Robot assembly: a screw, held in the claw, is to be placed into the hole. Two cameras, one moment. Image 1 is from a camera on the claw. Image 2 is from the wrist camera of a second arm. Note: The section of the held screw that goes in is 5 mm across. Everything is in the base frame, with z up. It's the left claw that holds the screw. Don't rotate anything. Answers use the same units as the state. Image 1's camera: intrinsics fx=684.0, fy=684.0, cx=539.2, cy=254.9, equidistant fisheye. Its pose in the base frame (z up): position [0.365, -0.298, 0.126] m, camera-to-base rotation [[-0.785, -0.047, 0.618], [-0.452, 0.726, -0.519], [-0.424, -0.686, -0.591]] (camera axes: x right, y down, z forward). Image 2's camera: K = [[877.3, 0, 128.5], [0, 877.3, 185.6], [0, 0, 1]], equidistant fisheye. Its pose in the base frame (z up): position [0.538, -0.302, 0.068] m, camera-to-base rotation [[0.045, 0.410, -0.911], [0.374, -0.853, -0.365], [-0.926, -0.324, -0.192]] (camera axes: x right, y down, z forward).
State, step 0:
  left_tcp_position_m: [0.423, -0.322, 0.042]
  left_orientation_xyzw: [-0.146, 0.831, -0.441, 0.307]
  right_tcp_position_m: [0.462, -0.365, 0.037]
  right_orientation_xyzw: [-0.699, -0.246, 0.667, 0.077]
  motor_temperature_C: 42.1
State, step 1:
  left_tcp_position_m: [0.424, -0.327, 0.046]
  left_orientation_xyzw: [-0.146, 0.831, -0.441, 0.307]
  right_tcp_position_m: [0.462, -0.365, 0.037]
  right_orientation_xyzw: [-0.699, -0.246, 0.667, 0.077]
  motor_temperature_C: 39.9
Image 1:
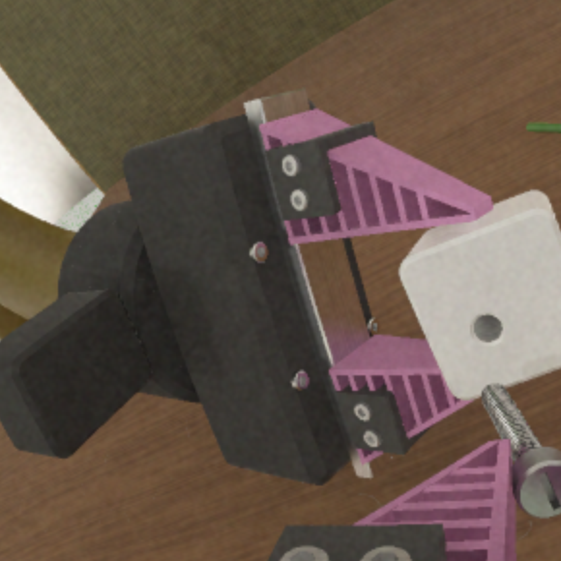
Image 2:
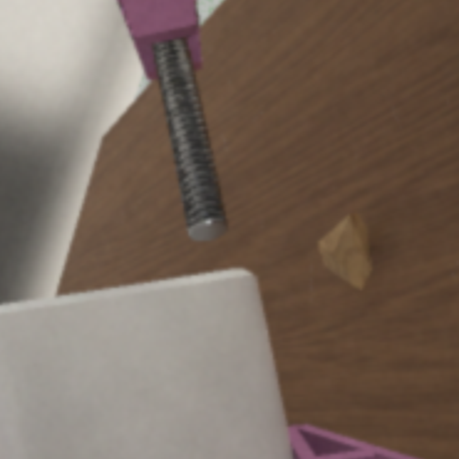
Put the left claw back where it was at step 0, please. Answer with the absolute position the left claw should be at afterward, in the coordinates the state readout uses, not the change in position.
[0.423, -0.322, 0.042]

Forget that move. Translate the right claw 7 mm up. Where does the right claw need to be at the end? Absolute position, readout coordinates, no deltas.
[0.462, -0.365, 0.044]
